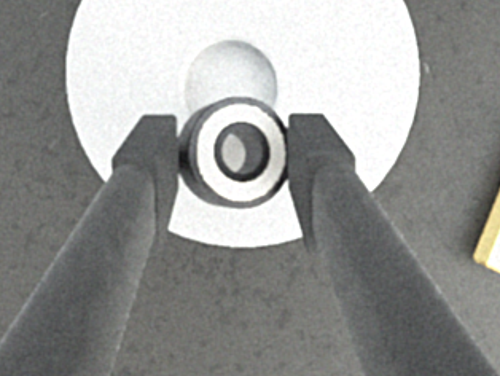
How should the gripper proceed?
Tilt the held ball bearing's tail end 20° left, pivoting on its bottom. Shift the held ball bearing 0.9 mm right and 16.6 mm toward the top of the picture. Then guide it straight in.
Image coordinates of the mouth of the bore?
x=230, y=85
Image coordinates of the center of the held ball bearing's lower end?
x=226, y=153
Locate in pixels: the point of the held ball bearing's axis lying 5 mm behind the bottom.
x=234, y=152
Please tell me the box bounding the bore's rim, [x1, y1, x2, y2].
[182, 38, 278, 133]
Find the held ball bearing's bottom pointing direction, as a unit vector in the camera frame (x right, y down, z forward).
[-0.32, 0.16, 0.93]
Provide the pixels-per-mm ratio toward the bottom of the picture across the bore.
4.1
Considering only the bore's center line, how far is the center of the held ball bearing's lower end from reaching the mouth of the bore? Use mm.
Can't tell exactly when looking along the axis: roughly 6 to 21 mm. A look from the side would settle it.
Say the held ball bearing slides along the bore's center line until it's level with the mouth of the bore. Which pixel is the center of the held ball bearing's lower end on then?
x=226, y=155
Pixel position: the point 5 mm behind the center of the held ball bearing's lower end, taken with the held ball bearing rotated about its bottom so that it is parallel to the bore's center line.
x=226, y=153
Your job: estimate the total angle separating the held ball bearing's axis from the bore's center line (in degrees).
20
